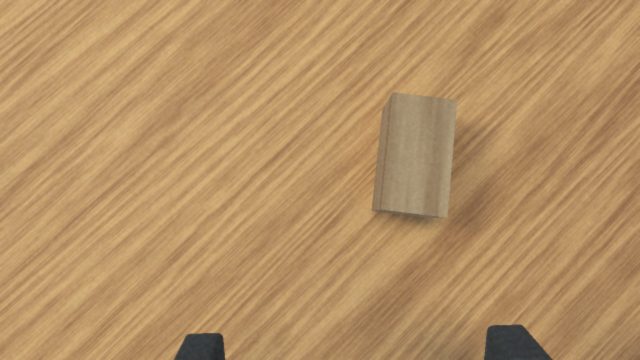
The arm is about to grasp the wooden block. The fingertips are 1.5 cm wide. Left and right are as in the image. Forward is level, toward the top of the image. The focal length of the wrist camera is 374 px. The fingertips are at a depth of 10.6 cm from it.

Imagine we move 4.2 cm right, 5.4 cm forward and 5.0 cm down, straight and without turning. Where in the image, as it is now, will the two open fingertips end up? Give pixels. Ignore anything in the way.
[355, 183] and [523, 179]

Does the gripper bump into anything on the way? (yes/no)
no

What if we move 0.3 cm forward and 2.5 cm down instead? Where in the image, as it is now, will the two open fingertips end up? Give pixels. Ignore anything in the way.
[243, 321] and [451, 315]

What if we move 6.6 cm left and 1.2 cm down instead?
[23, 345] and [258, 338]
